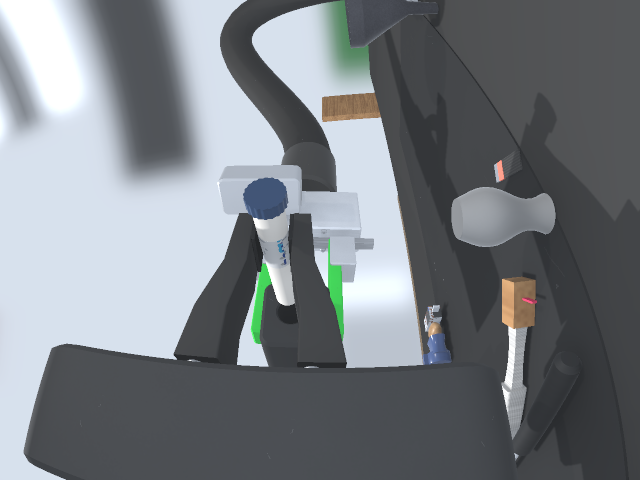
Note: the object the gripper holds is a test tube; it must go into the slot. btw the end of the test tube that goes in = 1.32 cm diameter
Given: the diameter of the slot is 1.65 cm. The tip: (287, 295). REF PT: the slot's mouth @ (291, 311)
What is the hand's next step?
Tilt the test tube's tail end 3° right and 6° farther from the camera, pivoting on its tip. Move the test tube 4 mm closer to the camera. Then slide it straight in.

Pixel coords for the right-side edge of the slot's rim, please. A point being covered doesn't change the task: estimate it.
(304, 309)

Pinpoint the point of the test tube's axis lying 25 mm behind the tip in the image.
(282, 274)

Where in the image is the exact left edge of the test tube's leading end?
(277, 297)

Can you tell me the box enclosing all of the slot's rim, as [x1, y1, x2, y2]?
[277, 299, 304, 323]

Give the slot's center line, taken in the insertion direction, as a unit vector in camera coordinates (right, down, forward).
[-0.02, 0.66, 0.75]

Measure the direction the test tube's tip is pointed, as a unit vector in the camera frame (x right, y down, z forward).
[0.02, 0.57, 0.82]

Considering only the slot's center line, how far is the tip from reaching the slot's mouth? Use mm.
12 mm

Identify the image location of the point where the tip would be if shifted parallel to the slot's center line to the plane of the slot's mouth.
(289, 306)
